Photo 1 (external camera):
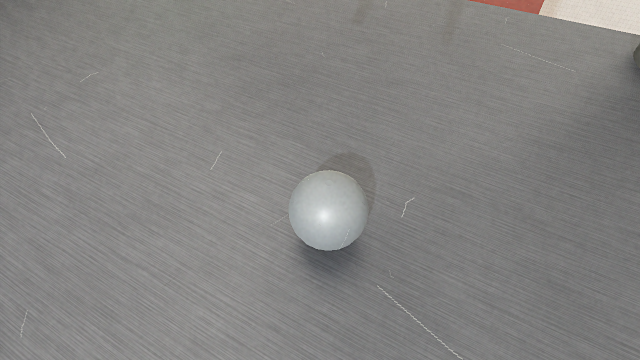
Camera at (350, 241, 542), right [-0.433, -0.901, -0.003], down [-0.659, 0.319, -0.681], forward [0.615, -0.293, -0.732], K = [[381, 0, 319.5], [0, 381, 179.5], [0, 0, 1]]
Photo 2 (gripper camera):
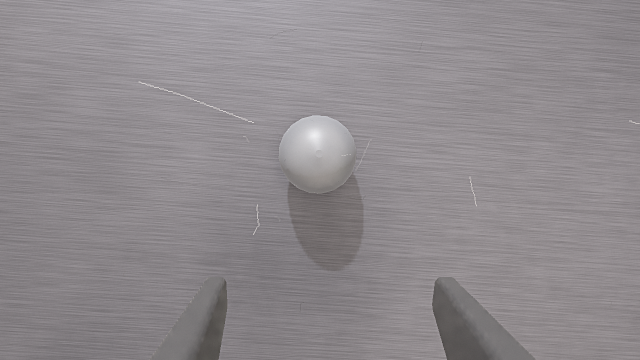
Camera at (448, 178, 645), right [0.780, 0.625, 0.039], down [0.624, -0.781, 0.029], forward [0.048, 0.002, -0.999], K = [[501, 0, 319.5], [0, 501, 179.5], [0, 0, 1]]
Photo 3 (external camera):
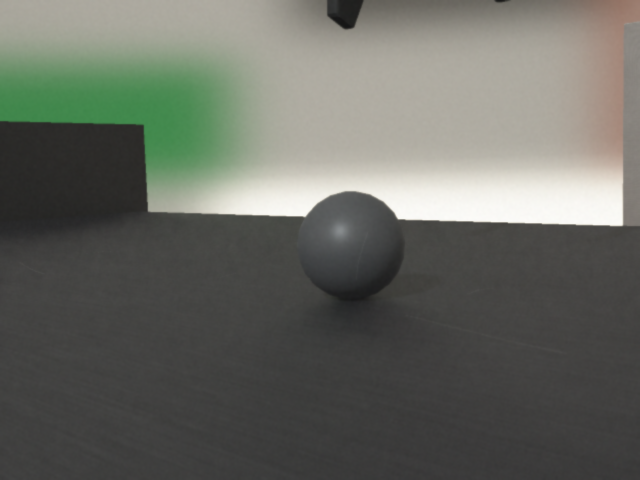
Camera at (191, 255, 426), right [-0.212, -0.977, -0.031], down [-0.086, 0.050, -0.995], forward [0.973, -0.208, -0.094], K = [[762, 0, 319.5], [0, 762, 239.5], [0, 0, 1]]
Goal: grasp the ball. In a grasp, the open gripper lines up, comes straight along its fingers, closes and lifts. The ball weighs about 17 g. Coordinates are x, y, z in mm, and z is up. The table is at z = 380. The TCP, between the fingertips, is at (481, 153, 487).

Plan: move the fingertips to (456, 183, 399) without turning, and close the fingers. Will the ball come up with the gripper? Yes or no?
Yes

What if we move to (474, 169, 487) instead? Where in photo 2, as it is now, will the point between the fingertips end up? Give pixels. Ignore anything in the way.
(347, 240)

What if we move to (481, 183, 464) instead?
(378, 213)

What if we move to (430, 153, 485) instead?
(206, 194)

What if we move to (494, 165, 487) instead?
(387, 289)

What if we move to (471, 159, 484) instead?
(318, 256)

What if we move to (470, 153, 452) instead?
(304, 254)
